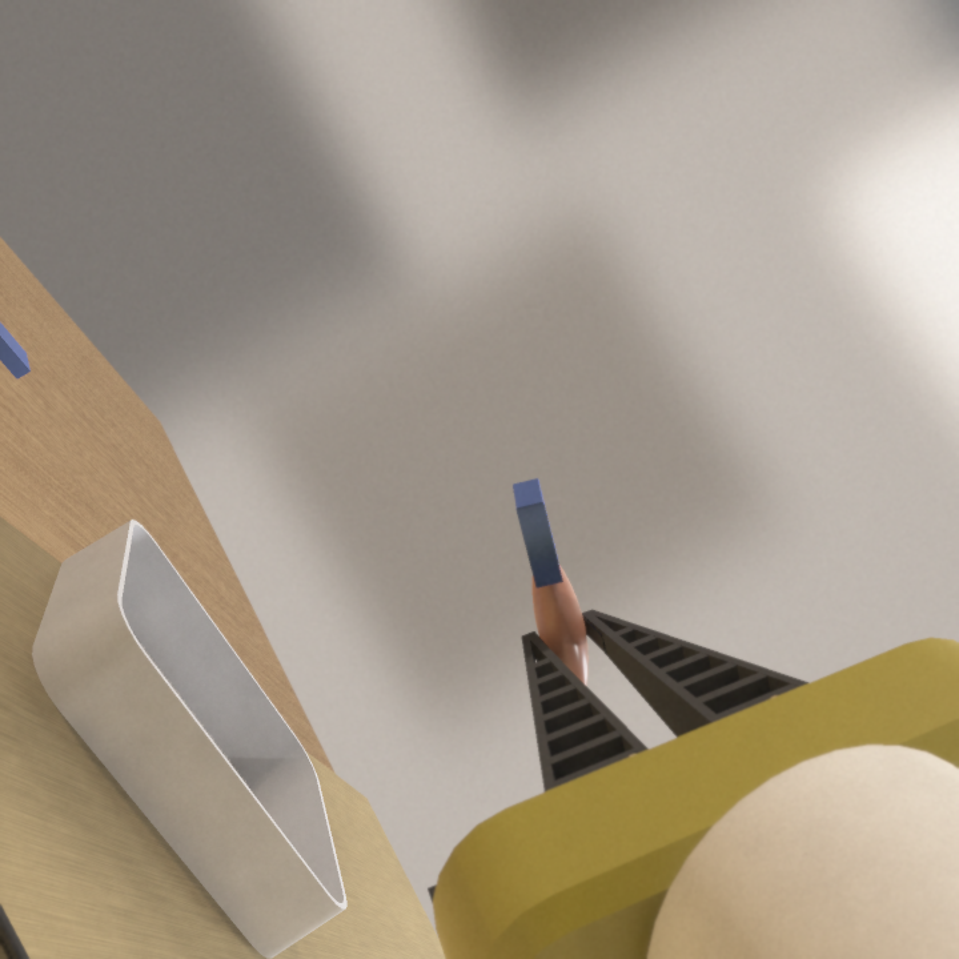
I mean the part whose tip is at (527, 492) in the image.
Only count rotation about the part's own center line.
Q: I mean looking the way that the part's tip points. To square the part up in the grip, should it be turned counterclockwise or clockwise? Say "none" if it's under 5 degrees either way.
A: clockwise
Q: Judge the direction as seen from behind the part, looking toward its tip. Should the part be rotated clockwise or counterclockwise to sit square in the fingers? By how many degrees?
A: clockwise, 16 degrees
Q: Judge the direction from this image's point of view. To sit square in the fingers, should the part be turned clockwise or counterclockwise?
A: counterclockwise
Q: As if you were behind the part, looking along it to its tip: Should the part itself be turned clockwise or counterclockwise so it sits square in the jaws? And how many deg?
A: clockwise, 16 degrees
